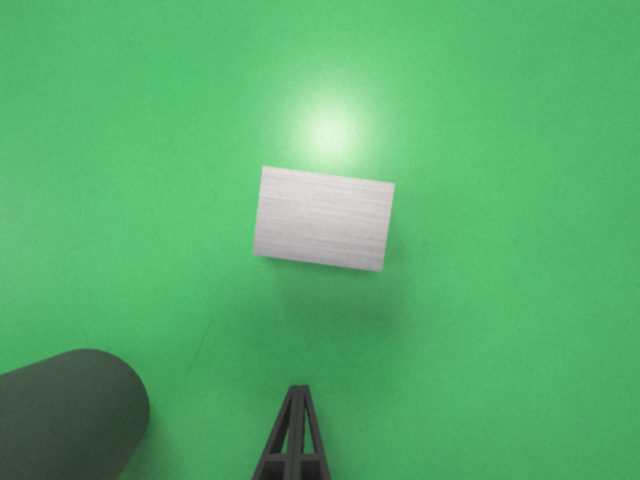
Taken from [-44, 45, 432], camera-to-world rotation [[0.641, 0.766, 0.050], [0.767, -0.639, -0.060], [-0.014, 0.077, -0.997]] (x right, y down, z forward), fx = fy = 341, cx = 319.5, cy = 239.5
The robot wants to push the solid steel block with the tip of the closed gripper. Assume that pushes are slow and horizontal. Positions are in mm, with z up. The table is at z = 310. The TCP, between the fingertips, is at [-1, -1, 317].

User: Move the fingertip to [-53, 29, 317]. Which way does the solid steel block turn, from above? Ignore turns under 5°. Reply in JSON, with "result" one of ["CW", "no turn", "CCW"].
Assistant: {"result": "CW"}

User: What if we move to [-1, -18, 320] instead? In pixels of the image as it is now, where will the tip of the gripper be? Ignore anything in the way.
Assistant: [263, 425]
